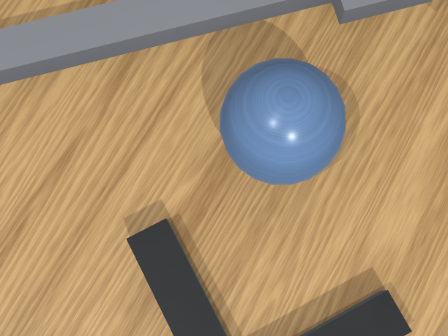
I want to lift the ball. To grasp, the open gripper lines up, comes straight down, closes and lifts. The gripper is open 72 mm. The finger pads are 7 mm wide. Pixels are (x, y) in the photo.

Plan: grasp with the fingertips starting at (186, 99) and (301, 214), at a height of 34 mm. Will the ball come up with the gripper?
No
